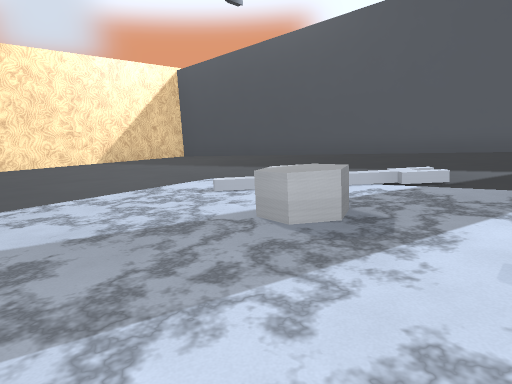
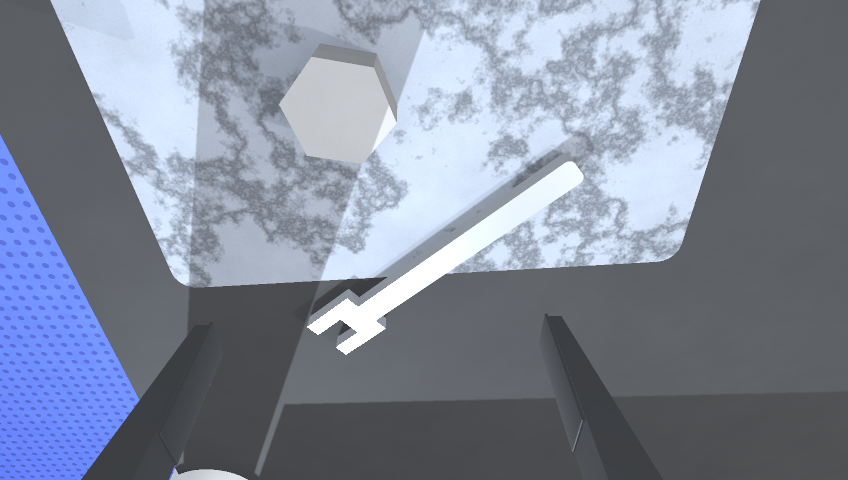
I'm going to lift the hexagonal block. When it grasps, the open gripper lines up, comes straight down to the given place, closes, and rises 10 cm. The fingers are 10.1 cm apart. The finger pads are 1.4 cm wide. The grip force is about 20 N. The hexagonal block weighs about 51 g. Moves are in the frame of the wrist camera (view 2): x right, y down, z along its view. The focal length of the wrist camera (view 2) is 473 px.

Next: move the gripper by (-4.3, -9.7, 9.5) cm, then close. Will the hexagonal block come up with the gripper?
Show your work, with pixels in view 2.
Open fingertips: (215, 110) and (412, 107)
Their height above the table: 1.2 cm
Way in: clear.
The fingers overlap it by 1.5 cm from their tips.
Width at the pads: 5.3 cm
Once gripped, the pads press on it about 5° from head-on.
Weight: about 51 g
Center of mass: (341, 104), 0.3 cm horizontally from the middle of where it's gripped
The pads can hold that.
Answer: Yes.

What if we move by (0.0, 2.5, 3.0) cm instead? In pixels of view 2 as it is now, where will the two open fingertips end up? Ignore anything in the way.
(253, 386) and (521, 379)

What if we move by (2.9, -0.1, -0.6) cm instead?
(308, 339) and (643, 330)

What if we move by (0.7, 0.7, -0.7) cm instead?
(232, 365) and (571, 356)

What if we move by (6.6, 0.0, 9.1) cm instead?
(428, 300) and (626, 295)

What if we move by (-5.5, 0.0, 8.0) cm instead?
(177, 303) and (388, 298)

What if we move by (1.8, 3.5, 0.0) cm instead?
(275, 449) and (597, 439)

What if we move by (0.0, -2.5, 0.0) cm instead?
(218, 256) and (541, 249)
